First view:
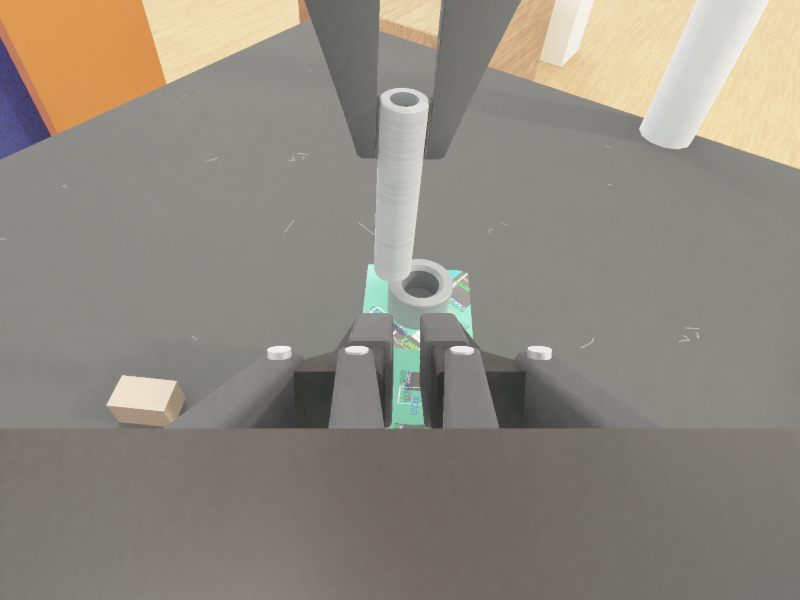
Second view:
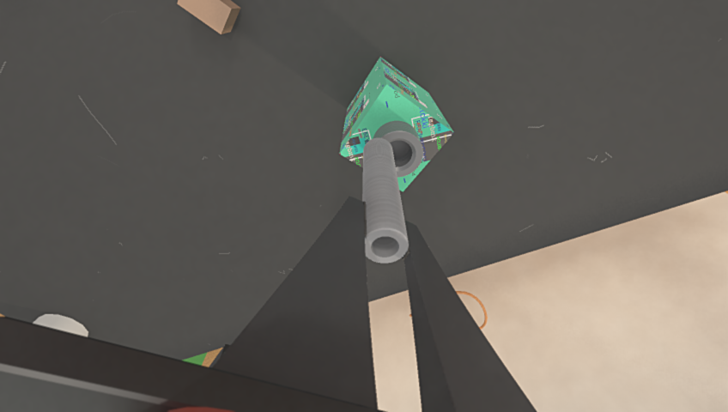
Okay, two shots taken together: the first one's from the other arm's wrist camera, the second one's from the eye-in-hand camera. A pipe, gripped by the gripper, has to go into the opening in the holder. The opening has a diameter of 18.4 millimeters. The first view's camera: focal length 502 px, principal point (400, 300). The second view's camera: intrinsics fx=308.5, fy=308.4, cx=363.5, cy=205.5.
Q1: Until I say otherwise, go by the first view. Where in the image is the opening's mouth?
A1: (420, 281)
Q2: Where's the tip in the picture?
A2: (392, 268)
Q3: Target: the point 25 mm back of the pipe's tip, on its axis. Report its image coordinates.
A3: (395, 228)
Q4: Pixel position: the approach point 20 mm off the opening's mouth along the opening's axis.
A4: (425, 251)
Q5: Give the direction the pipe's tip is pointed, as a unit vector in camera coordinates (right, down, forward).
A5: [-0.06, 0.65, 0.75]
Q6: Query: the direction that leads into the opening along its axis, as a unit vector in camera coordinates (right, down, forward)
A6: [-0.06, 0.65, 0.75]
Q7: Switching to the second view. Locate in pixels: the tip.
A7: (377, 151)
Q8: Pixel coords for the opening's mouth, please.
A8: (397, 155)
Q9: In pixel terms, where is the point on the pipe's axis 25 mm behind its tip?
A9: (379, 171)
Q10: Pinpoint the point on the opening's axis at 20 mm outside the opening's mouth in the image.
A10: (400, 170)
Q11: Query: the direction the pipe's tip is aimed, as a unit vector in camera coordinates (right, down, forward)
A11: [0.01, -0.56, 0.83]
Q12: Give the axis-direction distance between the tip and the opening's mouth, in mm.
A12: 9
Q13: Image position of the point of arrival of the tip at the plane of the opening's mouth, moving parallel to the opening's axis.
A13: (377, 145)
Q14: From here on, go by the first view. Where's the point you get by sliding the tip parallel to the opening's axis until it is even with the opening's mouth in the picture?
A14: (391, 281)
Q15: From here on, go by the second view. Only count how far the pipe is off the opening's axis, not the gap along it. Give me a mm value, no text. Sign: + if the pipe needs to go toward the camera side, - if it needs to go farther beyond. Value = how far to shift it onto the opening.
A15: -9
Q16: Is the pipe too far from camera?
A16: No
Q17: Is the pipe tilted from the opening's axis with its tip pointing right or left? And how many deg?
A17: 0 deg
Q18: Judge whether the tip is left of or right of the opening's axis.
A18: Left
